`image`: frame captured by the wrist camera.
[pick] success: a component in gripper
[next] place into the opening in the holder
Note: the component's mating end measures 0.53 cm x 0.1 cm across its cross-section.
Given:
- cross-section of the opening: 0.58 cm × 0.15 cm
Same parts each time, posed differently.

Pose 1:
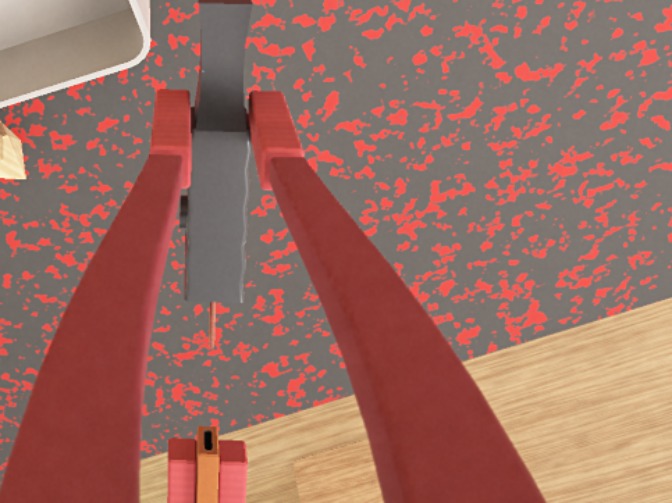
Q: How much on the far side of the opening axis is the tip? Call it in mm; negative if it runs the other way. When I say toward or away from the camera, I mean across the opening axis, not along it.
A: 0.0
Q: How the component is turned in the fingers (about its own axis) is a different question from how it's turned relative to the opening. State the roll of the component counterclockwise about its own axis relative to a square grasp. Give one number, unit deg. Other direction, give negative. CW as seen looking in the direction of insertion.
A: 0
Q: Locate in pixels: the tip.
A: (211, 340)
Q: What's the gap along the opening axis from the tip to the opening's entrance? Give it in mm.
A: 27.1 mm

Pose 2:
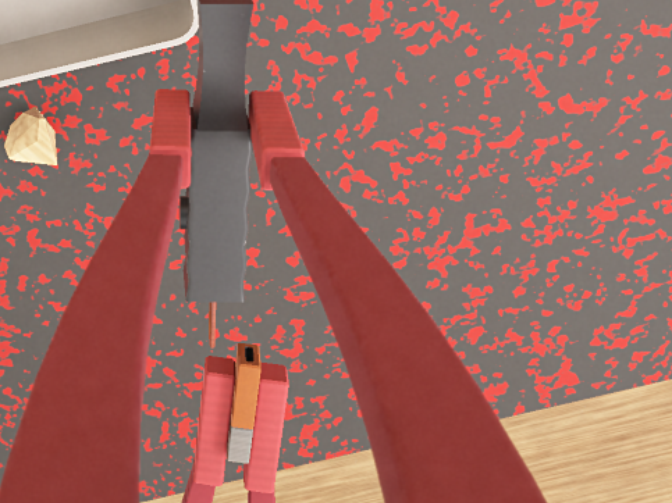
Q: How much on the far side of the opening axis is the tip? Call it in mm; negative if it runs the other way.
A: -2.0
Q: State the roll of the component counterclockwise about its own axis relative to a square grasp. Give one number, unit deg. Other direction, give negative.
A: +3
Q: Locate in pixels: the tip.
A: (211, 340)
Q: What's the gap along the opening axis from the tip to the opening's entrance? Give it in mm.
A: 2.9 mm
